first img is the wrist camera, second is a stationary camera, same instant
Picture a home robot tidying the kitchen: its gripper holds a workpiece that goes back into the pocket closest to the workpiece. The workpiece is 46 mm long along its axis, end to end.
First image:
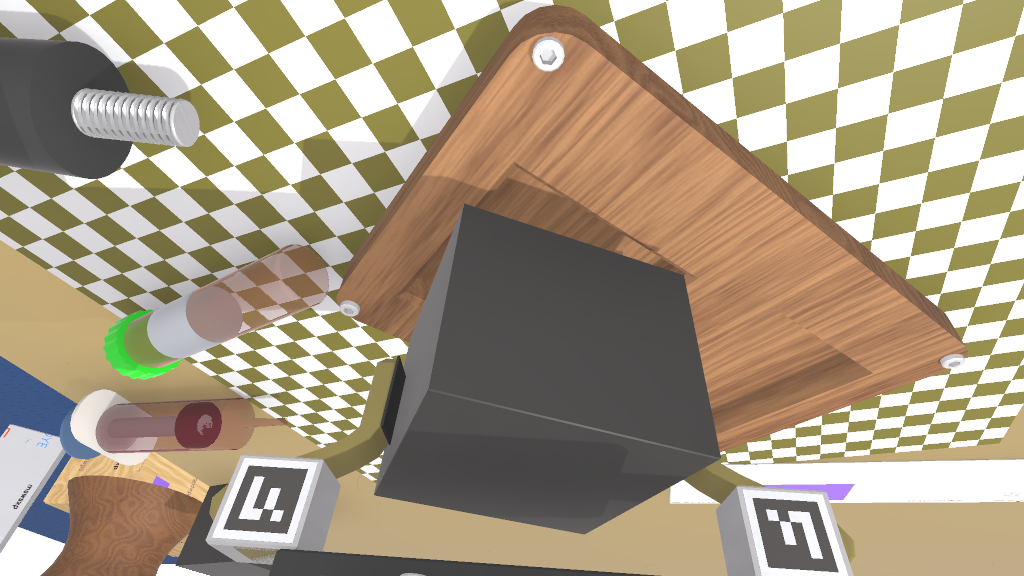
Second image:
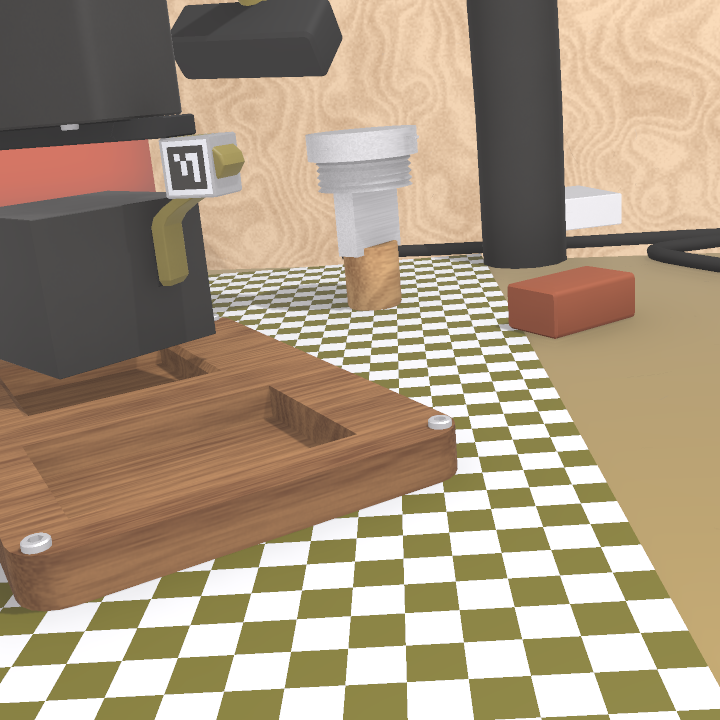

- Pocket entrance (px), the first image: (539, 288)
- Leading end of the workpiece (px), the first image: (533, 308)
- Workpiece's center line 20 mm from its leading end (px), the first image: (530, 373)
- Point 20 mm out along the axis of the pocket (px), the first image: (536, 347)
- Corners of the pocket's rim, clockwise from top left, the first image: (515, 172), (687, 279), (554, 365), (404, 296)
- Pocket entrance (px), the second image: (101, 370)
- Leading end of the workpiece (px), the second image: (98, 343)
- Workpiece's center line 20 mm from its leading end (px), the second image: (87, 283)
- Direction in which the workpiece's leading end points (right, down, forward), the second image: [0.08, 0.96, 0.28]
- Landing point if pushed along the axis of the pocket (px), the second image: (102, 369)
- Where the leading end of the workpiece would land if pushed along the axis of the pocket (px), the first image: (535, 283)
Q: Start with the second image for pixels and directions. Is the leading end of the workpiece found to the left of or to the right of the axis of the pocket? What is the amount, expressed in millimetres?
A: Right, 0.3 mm
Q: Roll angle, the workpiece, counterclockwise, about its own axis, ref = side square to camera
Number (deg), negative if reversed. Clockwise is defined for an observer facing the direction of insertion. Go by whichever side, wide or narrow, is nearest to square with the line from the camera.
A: 26.8
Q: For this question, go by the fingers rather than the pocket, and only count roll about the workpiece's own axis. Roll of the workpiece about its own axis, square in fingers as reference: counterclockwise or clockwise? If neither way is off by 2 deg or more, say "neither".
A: Clockwise
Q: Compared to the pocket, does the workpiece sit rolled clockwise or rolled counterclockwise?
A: Counterclockwise
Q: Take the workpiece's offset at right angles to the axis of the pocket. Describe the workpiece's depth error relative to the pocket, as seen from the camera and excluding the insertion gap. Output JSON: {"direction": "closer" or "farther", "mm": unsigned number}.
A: {"direction": "farther", "mm": 2.1}
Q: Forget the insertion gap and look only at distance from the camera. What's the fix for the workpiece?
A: Move it toward the camera.
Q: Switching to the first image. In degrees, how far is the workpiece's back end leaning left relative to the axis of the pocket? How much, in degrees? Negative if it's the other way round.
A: 0.0
